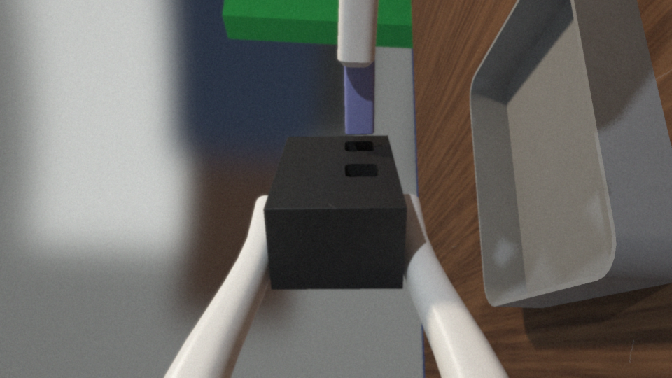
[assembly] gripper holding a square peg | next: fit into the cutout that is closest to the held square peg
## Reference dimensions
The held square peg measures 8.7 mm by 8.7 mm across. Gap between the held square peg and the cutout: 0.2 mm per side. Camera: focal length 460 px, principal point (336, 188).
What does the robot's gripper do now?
It's lined up and straight, so slide it straight in.
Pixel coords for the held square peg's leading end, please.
(359, 130)
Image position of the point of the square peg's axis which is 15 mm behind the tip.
(359, 81)
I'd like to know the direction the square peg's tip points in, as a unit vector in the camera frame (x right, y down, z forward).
[0.03, 0.90, 0.43]
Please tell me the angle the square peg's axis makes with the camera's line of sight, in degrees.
71.6°
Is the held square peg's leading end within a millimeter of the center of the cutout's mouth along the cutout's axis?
No
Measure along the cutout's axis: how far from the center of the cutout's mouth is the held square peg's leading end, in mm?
5 mm
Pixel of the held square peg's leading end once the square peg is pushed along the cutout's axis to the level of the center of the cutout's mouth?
(359, 146)
